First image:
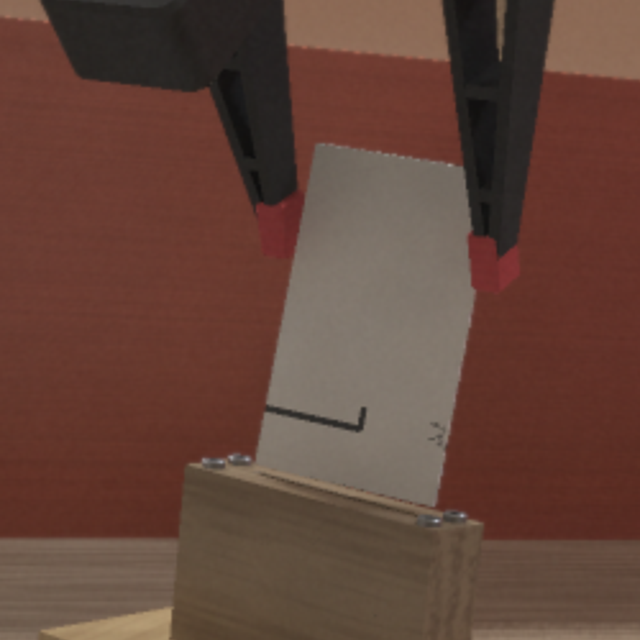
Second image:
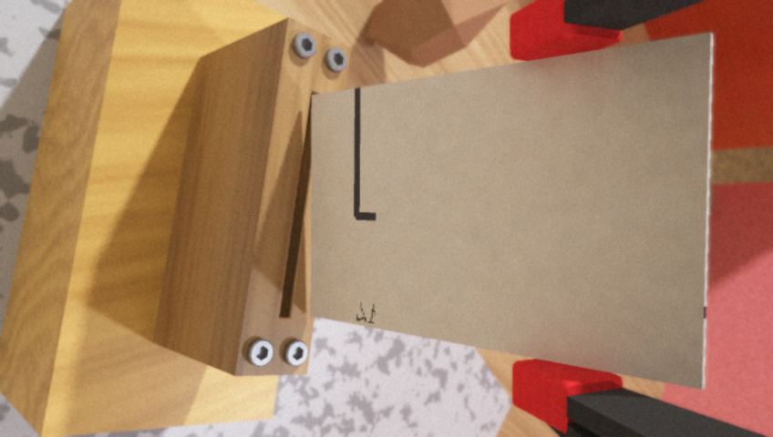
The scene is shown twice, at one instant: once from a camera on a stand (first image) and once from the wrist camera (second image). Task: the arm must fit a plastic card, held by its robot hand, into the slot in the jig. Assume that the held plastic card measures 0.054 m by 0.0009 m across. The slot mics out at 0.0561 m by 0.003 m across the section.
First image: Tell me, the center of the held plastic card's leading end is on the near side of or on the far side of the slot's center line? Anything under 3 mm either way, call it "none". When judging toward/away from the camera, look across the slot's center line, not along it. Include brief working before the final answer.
The first image: leading end at (342, 485), slot at (335, 493)
The second image: leading end at (311, 206), slot at (301, 202)
Let g be the gap along the axis, d the offset away from the first image's camera, and s the offset to the right in the first image
s ≈ 1.6 mm
In the first image it looks 2.1 mm out along the axis: 0.98 g + 0.2 d = 2.1
In the second image it looks 2.5 mm out along the axis: 0.57 g + 0.72 d + 0.39 s = 2.5
Solving: g = 1.9 mm, d = 1.1 mm
So: none
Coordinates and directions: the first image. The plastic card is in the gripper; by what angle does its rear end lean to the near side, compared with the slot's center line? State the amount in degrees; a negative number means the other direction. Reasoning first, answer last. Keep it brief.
If it were straight, the plastic card would be seen about 79° from end-on
It's seen about 85° from end-on
Its rear end leans 85 - 79 = 6° to the far side, so its leading end points to the near side
So: -6
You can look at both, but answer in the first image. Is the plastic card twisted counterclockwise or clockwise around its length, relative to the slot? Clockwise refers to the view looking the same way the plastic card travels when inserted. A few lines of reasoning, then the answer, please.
Across its leading end, its midline runs from (259, 466) to (429, 506)
Matched to the slot, that would run from (270, 466) to (419, 505)
So it's rolled about 10° counterclockwise
So: counterclockwise
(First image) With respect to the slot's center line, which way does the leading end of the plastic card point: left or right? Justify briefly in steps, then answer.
Leading end at (342, 485)
50 mm back along its center line: (379, 294)
If it were straight, that would be at (361, 293)
The difference has a component of 17.7 px right
At about 3.92 px/mm, that's 17.7 / 3.92 = 4.5 mm
Its rear end leans asin(4.5 / 50) = 5° that way, so its leading end points left
So: left
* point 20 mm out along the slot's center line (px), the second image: (353, 201)
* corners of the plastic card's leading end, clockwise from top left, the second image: (310, 100), (313, 101), (312, 310), (309, 310)
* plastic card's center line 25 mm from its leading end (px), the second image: (391, 207)
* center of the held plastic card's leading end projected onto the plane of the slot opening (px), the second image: (307, 206)
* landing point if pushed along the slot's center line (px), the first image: (342, 493)
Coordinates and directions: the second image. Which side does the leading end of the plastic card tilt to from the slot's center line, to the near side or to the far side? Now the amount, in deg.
8 degrees to the near side
